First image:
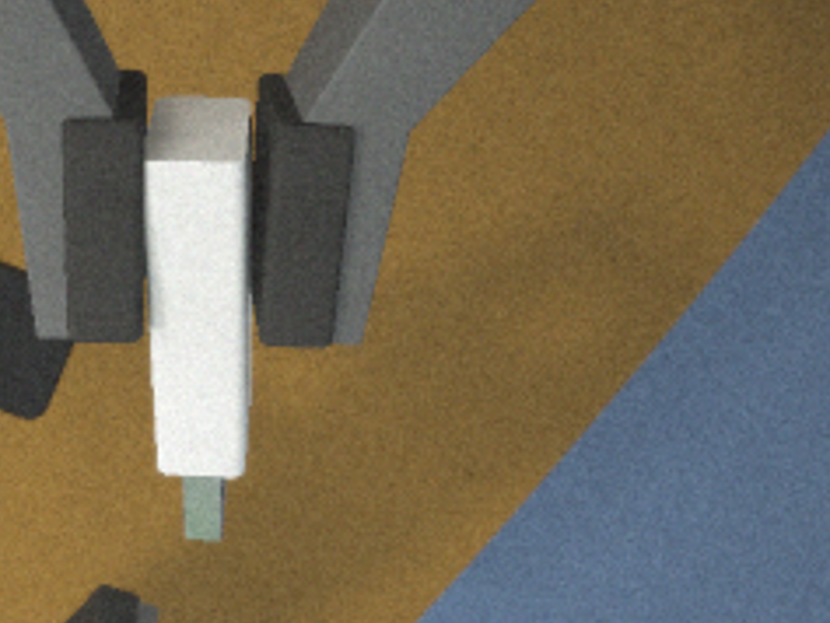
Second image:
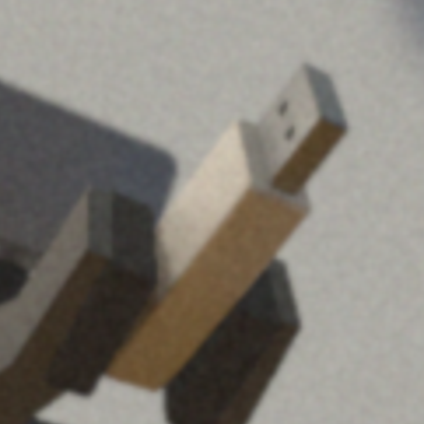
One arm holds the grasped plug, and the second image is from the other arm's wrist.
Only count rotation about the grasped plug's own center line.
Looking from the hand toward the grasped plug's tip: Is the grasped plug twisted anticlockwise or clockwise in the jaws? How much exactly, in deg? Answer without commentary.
clockwise, 6°
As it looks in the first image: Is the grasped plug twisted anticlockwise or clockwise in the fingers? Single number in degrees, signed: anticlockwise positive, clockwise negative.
-6
